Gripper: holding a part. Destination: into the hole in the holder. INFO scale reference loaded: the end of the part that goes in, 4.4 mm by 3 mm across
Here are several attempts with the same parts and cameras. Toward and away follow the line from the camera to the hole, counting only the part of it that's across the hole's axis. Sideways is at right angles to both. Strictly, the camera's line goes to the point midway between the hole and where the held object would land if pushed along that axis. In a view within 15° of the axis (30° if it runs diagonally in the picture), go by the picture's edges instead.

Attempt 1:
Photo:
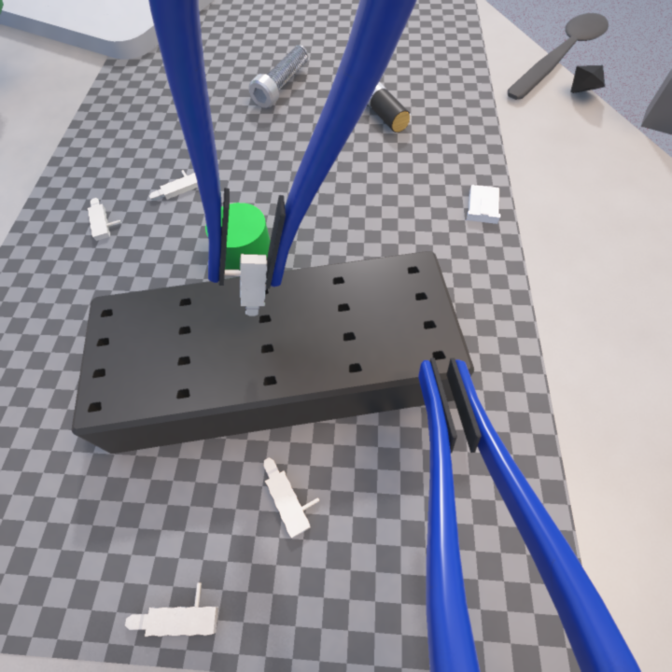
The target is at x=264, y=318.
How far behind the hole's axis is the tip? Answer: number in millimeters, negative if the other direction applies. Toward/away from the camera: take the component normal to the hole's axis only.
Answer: -7
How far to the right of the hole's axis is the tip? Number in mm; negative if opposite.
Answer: -4
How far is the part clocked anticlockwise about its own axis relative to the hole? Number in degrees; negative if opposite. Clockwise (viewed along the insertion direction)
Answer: -2
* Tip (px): x=252, y=314

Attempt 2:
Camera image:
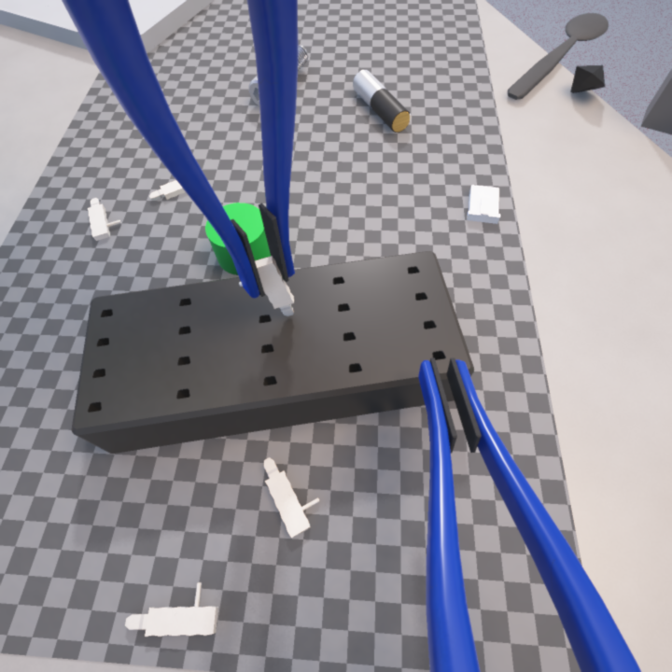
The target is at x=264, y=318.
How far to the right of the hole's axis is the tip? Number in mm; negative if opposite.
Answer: +10
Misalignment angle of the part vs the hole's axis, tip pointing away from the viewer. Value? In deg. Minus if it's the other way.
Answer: -8
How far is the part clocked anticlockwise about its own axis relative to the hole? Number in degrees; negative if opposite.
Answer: +1
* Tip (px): x=290, y=314

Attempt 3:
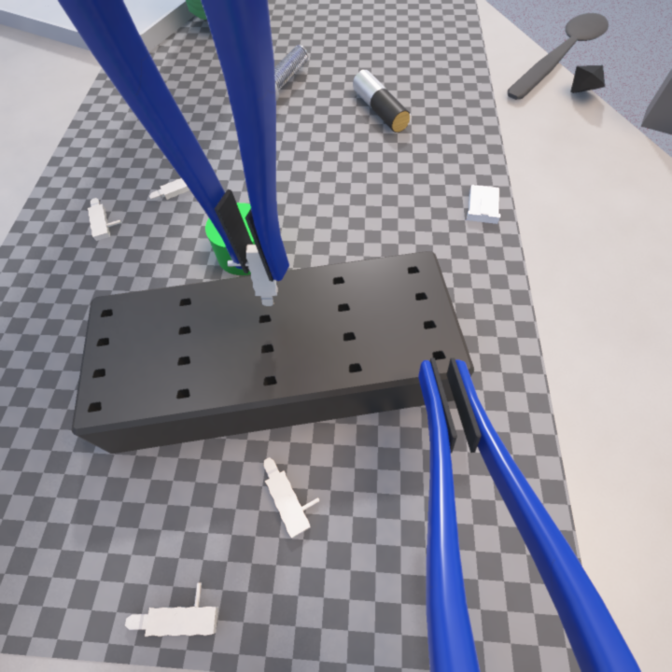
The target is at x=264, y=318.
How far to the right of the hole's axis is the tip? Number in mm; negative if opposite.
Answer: +3
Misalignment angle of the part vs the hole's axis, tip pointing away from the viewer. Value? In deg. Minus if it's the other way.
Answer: -2
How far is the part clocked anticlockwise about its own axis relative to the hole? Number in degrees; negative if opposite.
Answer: -7
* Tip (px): x=268, y=304

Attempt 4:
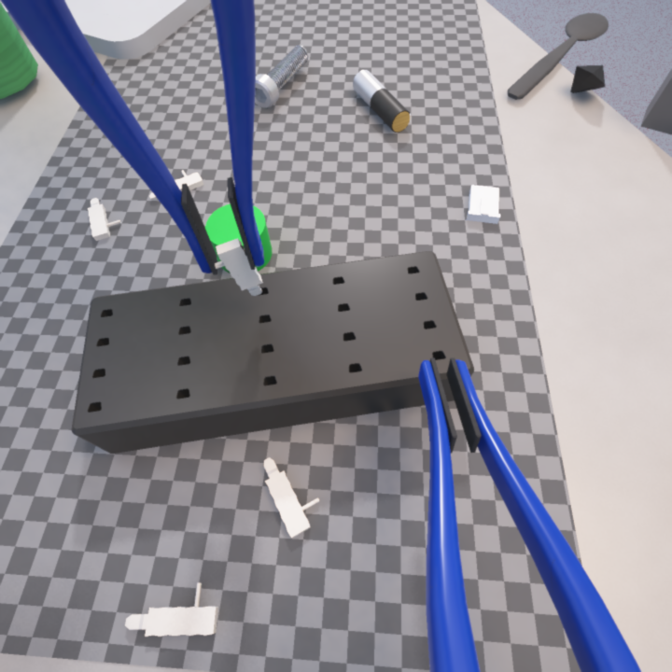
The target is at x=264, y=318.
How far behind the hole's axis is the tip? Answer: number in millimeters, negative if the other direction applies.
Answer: +3
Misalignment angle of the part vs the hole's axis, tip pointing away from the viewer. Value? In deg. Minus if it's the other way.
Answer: +3
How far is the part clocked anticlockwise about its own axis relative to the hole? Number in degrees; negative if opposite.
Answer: +9
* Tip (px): x=257, y=293
